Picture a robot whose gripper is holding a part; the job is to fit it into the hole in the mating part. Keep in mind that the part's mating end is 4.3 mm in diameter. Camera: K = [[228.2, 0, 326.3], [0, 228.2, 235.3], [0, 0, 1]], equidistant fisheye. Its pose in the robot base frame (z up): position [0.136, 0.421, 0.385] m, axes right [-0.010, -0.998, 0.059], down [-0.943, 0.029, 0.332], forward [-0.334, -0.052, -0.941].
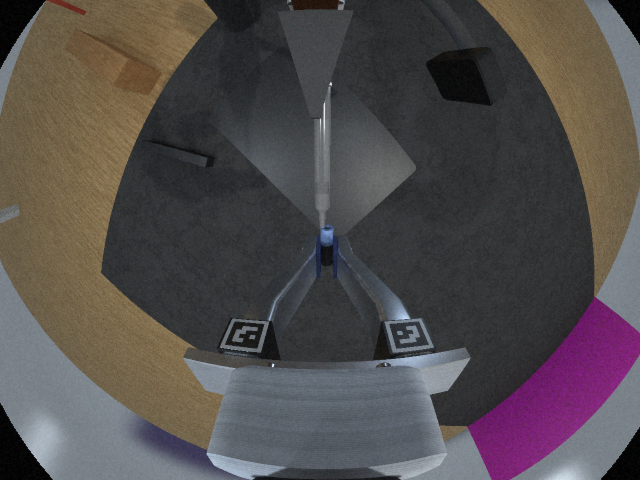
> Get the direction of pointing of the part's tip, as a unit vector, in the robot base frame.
[-0.98, 0.00, -0.19]
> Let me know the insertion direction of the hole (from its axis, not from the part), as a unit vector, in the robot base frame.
[-0.97, 0.00, -0.22]
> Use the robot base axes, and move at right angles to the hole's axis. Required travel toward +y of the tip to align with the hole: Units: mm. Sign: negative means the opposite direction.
-3.0
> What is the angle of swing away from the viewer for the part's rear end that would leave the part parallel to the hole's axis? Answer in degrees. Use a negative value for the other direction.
-2.2
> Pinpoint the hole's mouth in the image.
(326, 227)
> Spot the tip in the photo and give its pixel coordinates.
(322, 226)
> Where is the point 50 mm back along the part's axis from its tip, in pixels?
(322, 148)
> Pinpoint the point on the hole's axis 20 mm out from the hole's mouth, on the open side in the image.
(327, 198)
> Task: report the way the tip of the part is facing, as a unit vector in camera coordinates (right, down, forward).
[-0.01, 0.86, 0.50]
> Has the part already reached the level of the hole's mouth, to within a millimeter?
Yes
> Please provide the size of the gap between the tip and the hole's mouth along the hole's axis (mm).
0.2 mm
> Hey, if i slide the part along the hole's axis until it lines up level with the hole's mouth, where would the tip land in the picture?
(322, 227)
